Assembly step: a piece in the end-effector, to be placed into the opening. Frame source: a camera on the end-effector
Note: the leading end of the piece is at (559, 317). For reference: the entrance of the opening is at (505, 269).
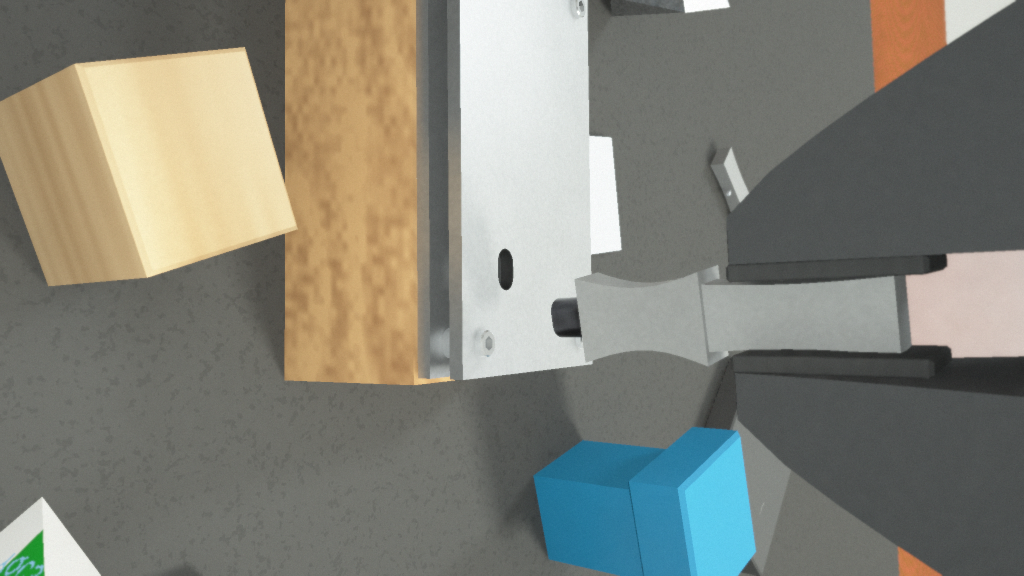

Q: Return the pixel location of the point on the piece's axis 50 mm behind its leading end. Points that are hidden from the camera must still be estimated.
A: (891, 311)

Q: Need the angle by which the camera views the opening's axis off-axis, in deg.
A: 58°

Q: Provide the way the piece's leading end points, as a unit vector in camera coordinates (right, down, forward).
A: [-0.76, 0.04, 0.65]

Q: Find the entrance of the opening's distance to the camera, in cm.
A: 13.3 cm

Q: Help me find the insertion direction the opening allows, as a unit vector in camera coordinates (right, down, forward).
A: [-0.86, 0.03, 0.52]

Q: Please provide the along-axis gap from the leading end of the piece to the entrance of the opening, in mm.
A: 10.5 mm

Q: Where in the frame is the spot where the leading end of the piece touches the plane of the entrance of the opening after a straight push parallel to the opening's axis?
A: (504, 318)

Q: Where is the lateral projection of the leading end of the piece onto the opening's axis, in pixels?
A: (560, 266)

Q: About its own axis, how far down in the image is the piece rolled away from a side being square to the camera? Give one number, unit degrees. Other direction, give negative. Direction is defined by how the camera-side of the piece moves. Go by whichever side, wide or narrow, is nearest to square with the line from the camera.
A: 11

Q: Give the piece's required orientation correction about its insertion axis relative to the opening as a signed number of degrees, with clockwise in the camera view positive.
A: 11°

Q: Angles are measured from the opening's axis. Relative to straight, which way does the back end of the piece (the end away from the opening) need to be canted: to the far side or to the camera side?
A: Far side

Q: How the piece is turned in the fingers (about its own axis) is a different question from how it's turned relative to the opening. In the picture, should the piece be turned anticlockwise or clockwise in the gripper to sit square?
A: clockwise

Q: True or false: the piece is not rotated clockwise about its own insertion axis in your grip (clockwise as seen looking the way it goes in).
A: True

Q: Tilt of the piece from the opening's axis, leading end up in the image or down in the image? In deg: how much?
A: down, 1°

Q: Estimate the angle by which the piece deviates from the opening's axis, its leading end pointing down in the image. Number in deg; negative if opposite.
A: 1

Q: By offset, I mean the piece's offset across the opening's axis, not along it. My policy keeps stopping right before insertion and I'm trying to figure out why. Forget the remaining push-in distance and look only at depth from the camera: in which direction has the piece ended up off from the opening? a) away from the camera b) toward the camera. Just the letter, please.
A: b

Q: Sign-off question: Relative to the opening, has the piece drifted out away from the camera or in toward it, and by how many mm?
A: In toward the camera, 0.9 mm
